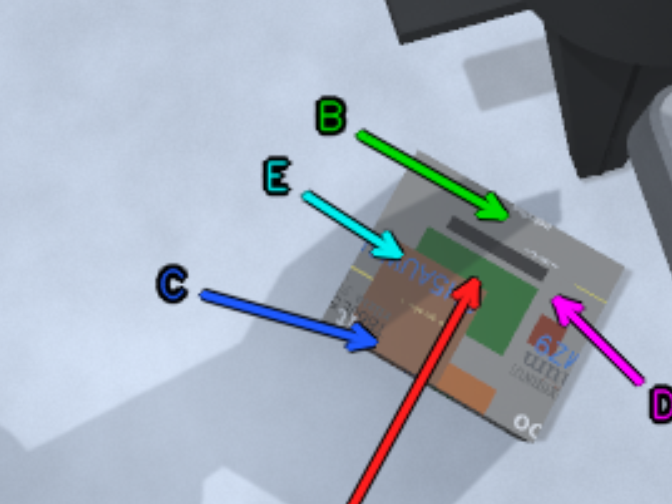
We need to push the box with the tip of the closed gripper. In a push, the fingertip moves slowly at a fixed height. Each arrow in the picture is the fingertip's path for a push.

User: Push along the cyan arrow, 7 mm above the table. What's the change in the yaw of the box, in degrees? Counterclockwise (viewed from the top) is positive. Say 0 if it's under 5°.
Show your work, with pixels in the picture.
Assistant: The push goes from [306, 195] to [397, 254].
In the picture, it goes mostly right.
The center of mass is at [468, 296].
The push's line passes through the center of mass.
Pushing right, through the center of mass, slides it with almost no turn.
Answer: 0
